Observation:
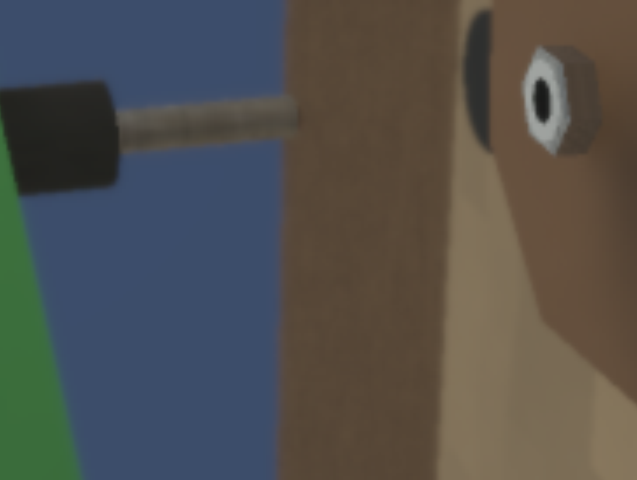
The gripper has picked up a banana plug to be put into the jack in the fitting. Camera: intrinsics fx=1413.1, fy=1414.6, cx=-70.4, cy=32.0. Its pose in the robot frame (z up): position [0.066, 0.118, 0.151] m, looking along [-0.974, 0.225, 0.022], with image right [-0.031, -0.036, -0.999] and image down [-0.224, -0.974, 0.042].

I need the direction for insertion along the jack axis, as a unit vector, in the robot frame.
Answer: [0.00, 0.00, -1.00]

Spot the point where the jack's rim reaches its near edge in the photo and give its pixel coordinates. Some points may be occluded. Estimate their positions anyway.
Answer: x=552, y=100

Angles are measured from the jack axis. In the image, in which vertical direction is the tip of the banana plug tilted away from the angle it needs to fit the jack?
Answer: Up

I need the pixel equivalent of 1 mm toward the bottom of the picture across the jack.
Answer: 10.6

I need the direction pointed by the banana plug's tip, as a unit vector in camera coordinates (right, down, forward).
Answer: [0.99, -0.08, 0.11]

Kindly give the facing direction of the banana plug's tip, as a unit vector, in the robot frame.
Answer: [-0.12, 0.07, -0.99]

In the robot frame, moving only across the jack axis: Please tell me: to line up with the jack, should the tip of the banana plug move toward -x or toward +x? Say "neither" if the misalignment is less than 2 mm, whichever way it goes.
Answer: -x

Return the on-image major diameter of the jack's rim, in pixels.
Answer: 46 px

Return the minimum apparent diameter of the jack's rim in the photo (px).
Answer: 19 px

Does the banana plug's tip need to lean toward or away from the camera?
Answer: It needs to lean toward the camera.

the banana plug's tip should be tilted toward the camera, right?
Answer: yes

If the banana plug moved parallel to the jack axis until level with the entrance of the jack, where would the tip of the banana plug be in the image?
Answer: x=561, y=104

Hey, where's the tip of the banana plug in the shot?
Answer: x=296, y=115

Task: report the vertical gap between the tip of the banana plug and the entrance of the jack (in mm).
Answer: 24.3 mm

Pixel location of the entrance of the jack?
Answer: x=542, y=100

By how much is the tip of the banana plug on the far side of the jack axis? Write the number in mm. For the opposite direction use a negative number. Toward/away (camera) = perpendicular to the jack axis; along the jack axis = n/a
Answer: -4.2

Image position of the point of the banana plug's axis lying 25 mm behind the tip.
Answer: x=30, y=140
